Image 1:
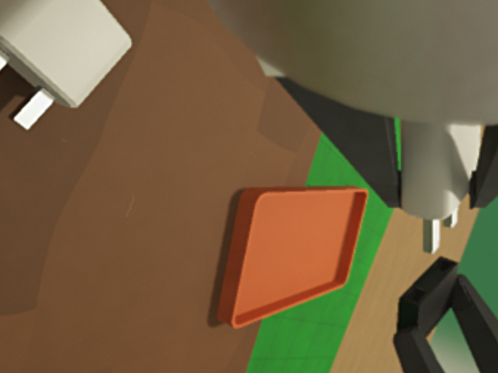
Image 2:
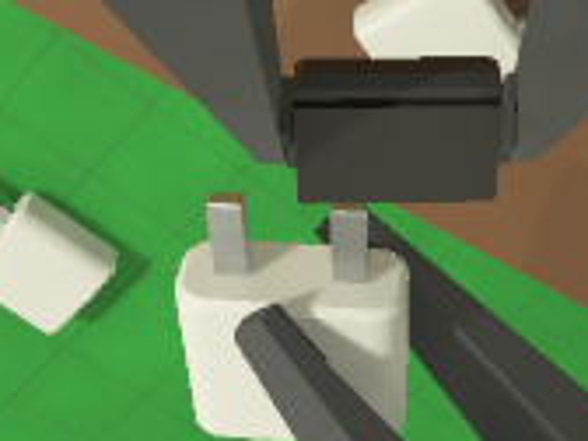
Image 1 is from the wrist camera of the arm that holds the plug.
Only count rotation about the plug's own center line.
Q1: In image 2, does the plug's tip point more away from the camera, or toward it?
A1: toward
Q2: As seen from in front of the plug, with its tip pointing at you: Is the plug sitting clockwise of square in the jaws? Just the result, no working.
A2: no
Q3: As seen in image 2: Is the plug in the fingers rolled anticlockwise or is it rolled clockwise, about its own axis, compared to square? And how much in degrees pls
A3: 22° anticlockwise
